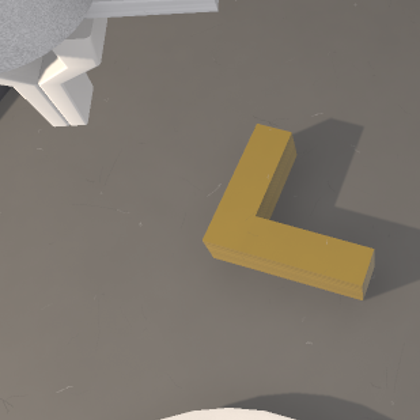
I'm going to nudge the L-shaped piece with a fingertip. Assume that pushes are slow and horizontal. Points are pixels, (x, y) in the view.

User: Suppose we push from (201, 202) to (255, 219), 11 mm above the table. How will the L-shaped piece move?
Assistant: It slides along with almost no turn.
